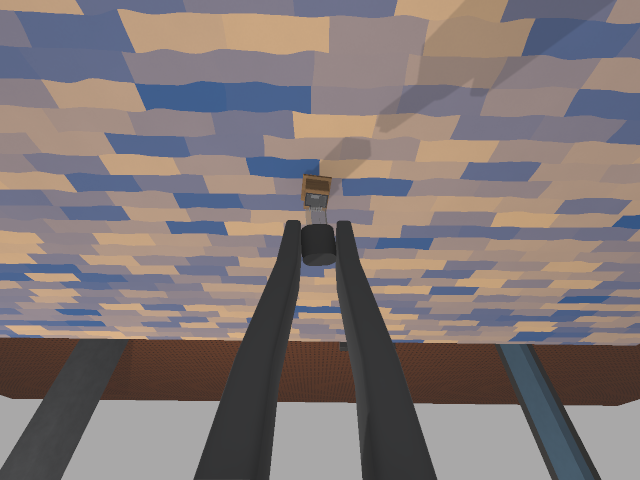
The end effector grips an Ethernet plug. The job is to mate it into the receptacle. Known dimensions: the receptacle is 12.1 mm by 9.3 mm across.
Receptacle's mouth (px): [316, 200]
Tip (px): [315, 210]
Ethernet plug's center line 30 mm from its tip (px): [319, 252]
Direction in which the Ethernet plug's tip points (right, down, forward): [-0.08, -0.82, 0.57]
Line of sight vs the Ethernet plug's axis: 48 deg
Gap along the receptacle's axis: 10.3 mm
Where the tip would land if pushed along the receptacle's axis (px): [315, 202]
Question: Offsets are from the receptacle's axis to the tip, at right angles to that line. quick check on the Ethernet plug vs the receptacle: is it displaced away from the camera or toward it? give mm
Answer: away from the camera, 1.6 mm
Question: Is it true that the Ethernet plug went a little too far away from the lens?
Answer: Yes
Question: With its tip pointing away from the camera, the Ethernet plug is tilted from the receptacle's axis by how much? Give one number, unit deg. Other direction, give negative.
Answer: -20
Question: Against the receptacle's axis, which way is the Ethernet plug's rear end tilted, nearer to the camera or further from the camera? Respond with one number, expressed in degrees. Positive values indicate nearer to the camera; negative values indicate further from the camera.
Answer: -20
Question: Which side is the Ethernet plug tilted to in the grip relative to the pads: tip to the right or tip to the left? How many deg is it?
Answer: Left, 5 deg
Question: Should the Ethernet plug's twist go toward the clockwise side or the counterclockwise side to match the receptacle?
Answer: clockwise
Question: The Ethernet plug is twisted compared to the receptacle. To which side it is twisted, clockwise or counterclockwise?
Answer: Counterclockwise
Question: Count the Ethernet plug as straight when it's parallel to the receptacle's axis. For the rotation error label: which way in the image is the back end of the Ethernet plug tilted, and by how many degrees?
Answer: Right, 3°
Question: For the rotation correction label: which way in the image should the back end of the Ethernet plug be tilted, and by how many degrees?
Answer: Left, 3°
